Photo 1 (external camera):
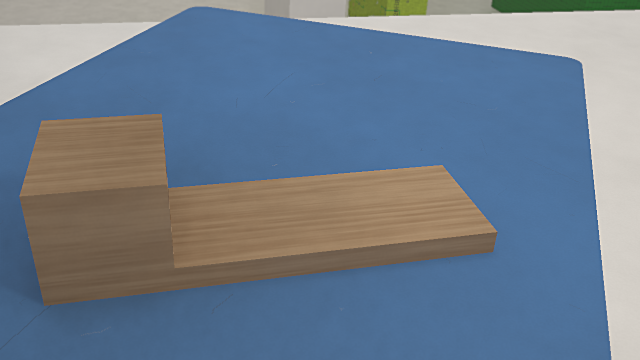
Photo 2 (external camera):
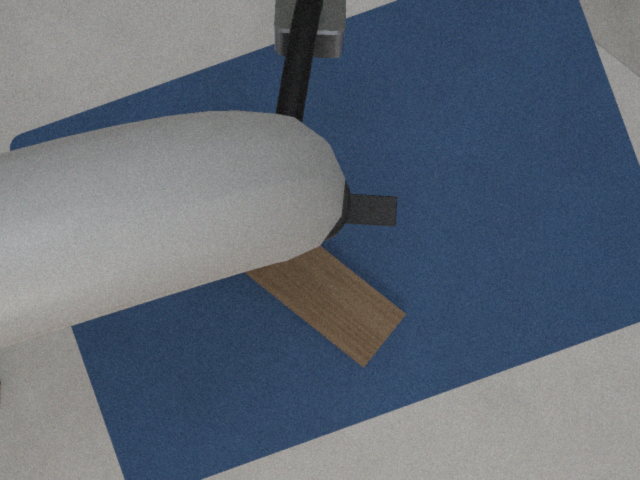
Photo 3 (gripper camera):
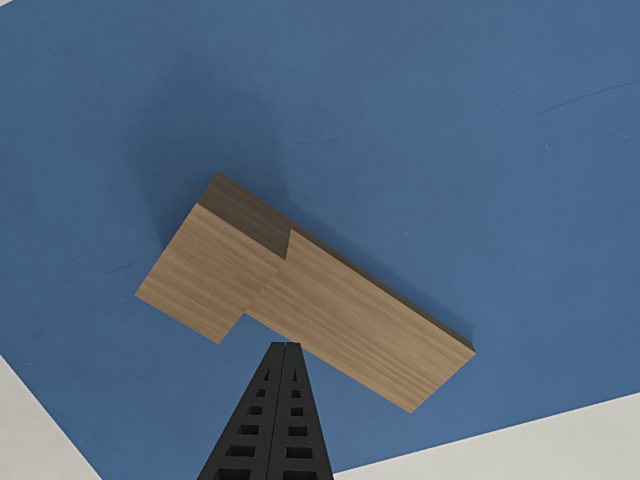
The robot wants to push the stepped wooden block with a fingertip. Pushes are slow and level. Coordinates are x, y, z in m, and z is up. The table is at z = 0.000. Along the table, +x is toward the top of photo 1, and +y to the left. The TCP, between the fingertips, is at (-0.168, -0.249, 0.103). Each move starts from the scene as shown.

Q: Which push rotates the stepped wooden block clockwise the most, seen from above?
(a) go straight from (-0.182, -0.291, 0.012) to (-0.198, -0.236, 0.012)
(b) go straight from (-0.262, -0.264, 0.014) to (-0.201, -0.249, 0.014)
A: (b)
